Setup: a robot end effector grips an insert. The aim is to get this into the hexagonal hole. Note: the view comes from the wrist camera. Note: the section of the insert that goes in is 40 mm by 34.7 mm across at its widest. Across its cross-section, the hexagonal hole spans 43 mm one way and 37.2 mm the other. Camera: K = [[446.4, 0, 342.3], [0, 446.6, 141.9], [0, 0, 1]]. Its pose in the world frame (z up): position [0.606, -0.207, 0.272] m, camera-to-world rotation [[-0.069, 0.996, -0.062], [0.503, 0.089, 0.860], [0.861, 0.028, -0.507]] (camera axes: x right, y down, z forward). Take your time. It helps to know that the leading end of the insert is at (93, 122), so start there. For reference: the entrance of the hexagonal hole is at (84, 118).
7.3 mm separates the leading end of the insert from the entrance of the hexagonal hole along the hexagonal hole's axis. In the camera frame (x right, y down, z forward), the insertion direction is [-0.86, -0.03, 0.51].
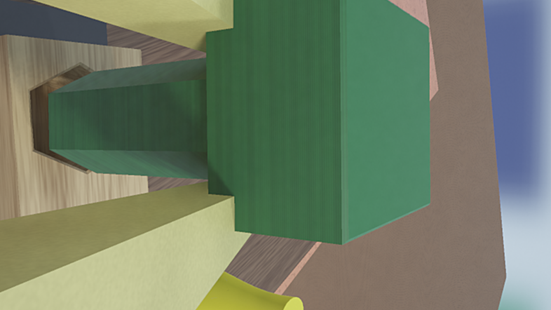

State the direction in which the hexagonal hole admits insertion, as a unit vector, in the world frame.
[0.00, 0.00, -1.00]
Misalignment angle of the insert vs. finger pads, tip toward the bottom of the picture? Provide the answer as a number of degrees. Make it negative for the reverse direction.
1
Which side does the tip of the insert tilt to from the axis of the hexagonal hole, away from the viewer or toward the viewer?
Toward
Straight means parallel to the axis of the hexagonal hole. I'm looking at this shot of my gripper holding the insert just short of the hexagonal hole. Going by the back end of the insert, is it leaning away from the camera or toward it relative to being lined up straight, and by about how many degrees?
Away from the camera, 2°
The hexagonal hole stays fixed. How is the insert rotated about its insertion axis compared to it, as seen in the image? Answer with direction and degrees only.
clockwise 3 degrees
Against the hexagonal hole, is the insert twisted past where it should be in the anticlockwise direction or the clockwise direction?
clockwise
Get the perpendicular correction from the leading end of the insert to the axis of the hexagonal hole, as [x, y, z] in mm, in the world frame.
[-1.5, 0.3, 0.0]
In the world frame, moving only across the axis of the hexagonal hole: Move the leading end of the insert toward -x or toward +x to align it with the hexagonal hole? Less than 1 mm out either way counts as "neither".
-x
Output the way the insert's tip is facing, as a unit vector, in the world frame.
[0.03, -0.03, -1.00]
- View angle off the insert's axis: 32 degrees
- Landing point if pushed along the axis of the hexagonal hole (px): (83, 122)
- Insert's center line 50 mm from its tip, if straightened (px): (179, 123)
